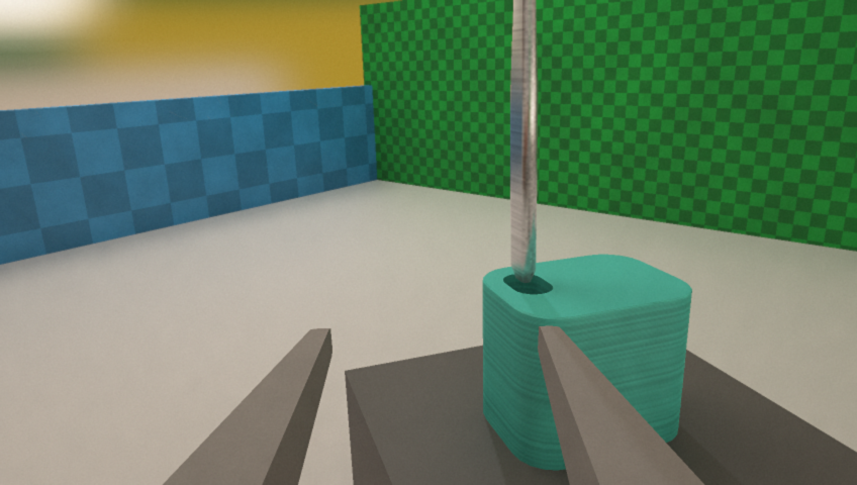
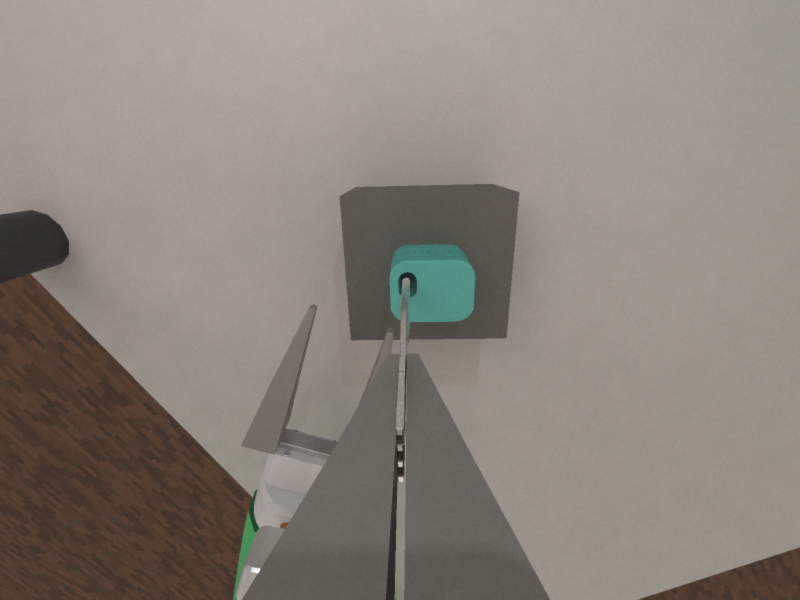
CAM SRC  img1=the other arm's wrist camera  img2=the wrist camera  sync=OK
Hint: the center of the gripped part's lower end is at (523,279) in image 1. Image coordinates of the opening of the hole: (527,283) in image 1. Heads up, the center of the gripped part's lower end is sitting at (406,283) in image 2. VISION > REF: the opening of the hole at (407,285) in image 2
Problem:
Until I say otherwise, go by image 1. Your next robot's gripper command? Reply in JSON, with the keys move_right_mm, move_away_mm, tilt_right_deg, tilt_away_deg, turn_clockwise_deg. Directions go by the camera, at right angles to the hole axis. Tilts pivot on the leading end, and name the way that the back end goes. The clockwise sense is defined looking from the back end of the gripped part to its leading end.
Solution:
{"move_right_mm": 1.4, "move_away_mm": -0.9, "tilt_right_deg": 1, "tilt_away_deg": 0, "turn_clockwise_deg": 0}
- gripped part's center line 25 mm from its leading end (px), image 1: (523,197)
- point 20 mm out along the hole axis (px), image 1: (528,218)
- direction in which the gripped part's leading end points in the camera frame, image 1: [0.04, 0.96, 0.28]
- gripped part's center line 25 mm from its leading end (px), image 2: (405,297)
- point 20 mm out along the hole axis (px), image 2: (407,296)
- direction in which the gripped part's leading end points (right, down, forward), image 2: [0.03, -0.35, 0.94]
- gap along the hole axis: 1 mm
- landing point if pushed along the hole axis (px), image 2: (406,283)
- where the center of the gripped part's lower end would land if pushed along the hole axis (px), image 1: (523,282)
